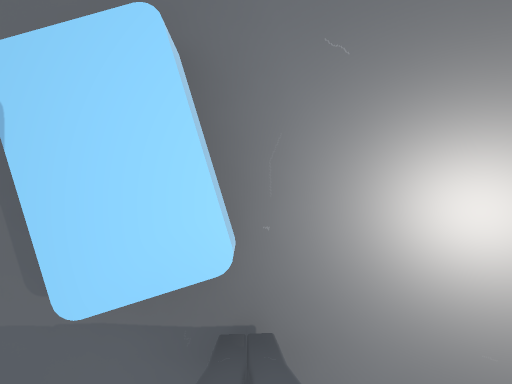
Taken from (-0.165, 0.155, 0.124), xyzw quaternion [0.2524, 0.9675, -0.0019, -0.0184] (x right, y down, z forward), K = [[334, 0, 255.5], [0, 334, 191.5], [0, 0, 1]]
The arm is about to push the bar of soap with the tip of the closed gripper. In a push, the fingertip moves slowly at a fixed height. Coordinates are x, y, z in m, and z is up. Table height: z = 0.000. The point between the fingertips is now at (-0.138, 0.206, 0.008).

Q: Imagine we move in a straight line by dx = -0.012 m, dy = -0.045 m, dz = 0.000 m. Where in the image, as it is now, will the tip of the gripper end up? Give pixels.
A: (213, 234)

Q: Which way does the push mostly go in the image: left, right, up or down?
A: up

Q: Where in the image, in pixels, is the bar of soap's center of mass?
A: (122, 163)

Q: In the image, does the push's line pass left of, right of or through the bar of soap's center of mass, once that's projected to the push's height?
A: Right of it

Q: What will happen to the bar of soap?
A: It slides, and turns counterclockwise by about 10° (seen from above).
